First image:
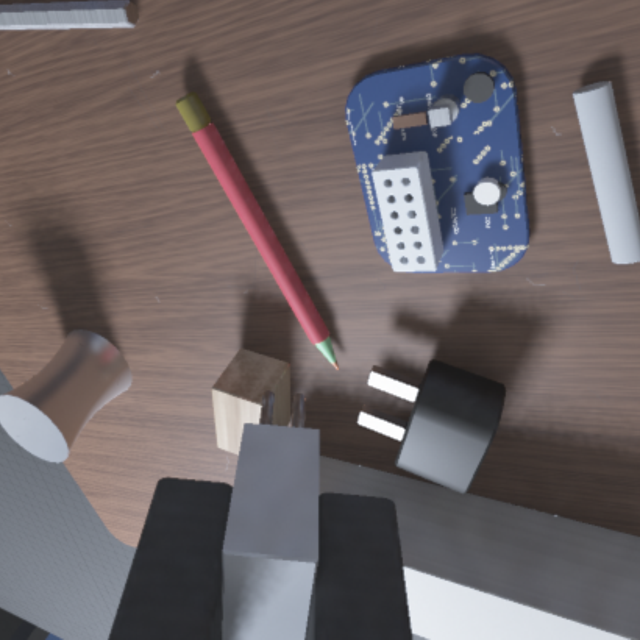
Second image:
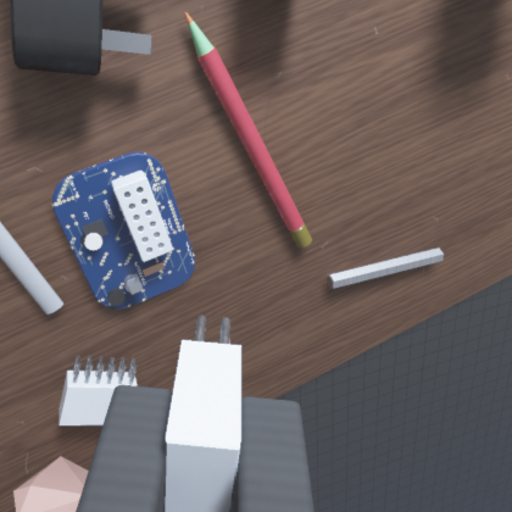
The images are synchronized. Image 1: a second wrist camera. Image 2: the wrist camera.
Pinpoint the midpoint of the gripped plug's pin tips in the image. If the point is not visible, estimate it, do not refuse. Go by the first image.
(279, 452)

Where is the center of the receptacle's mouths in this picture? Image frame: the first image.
(404, 222)

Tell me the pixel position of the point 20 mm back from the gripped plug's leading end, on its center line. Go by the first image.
(270, 555)

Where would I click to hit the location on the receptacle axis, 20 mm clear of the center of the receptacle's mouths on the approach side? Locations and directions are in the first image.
(386, 257)

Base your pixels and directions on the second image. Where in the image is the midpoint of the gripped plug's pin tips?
(209, 363)

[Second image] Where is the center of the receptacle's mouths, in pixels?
(144, 221)

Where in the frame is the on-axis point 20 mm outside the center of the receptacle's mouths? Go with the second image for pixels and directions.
(153, 241)

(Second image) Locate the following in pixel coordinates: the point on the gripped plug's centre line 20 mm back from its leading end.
(202, 444)

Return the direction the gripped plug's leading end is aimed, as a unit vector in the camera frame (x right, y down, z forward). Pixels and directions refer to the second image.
[0.06, -0.47, 0.88]

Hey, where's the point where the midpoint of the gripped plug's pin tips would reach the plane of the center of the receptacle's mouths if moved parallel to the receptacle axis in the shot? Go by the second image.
(145, 223)

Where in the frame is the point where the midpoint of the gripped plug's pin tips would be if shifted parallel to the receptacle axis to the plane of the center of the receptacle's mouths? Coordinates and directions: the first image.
(404, 219)

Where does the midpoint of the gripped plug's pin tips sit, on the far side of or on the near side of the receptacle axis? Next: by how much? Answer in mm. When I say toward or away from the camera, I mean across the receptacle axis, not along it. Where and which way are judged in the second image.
0.9 mm to the far side

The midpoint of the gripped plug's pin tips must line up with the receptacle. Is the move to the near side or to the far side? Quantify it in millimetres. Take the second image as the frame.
0.9 mm to the near side

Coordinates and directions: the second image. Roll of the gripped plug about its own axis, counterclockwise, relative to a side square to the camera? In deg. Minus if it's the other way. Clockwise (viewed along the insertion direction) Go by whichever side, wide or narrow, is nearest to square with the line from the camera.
0.0

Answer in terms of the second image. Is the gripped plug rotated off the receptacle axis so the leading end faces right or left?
right

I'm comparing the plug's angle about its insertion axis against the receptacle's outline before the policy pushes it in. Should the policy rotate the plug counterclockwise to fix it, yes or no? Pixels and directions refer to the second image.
Yes.

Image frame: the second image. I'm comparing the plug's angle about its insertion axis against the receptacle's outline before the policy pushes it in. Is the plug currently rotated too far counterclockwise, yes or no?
No.

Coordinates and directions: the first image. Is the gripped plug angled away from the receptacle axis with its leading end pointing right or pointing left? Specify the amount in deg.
17.1 deg left

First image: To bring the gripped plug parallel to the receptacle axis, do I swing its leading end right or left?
right

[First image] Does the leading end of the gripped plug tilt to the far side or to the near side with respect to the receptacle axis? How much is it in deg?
13.1 deg to the far side
